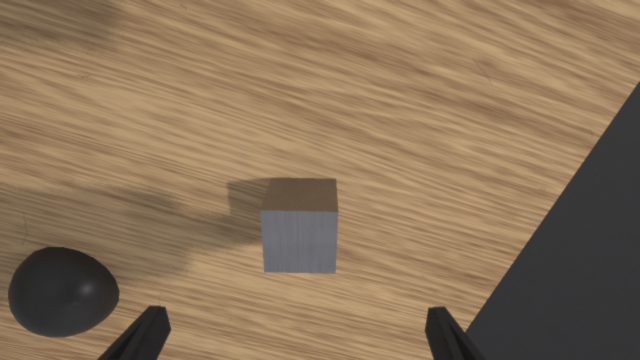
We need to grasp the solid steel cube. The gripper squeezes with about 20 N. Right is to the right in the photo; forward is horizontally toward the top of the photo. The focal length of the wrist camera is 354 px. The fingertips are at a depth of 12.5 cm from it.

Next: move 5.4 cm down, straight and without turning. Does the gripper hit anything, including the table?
No
